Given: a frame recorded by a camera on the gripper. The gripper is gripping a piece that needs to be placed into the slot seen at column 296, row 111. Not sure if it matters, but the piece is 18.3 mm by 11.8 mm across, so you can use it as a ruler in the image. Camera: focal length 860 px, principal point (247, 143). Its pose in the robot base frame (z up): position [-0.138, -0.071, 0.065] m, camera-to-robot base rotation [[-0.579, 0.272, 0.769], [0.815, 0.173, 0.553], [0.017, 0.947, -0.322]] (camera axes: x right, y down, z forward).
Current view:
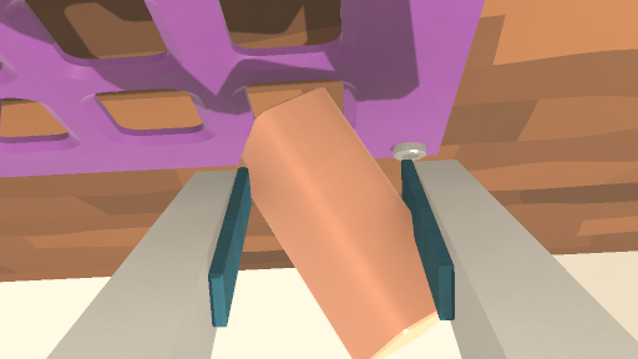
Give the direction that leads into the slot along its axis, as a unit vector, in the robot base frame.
[0.00, 0.00, -1.00]
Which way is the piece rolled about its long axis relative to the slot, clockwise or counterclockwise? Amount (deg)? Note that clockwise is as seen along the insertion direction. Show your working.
Across its tip, its midline runs from (243, 145) to (310, 115)
Matched to the slot, that would run from (243, 151) to (312, 109)
So it's rolled about 20° clockwise
Answer: Clockwise, 20 degrees
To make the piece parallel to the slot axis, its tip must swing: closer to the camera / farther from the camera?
Closer
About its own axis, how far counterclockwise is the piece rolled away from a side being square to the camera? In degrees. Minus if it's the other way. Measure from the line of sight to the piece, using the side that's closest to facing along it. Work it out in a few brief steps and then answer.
Across its tip, its midline runs from (243, 145) to (310, 115)
Square to the camera, that would run from (243, 152) to (311, 107)
So it's rolled about 27° clockwise
Answer: -27
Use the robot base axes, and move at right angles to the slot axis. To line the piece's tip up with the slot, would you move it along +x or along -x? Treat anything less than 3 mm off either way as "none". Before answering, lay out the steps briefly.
Move right ≈ 3.0 mm, along [-0.62, 0.78, 0.00]
Move farther from the camera ≈ 10.1 mm, along [0.78, 0.62, 0.00]
x: 3.0 × -0.62 + 10.1 × 0.78 = 6.0 mm
Answer: +x
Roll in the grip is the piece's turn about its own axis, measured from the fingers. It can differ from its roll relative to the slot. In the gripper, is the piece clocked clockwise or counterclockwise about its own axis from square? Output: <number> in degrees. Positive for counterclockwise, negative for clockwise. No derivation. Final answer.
-19
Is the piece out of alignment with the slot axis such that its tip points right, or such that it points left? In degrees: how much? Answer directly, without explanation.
Left, 30 degrees
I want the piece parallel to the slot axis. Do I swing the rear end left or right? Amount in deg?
Left, 30 degrees
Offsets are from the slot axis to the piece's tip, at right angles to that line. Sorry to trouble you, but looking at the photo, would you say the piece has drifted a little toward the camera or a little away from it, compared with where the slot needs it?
toward
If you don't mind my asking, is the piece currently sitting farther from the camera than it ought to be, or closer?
closer
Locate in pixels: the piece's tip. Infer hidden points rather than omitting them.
(277, 130)
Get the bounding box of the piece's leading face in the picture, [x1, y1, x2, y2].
[232, 81, 327, 174]
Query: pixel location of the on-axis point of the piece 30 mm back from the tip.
(394, 307)
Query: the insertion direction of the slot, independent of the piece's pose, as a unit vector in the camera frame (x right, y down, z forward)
[-0.02, -0.95, 0.32]
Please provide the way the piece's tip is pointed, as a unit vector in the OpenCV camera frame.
[-0.51, -0.79, 0.34]
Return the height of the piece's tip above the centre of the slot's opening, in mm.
6.6 mm
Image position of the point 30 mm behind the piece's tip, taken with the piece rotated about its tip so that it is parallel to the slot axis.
(284, 341)
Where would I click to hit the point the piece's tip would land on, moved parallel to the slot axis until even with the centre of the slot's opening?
(276, 88)
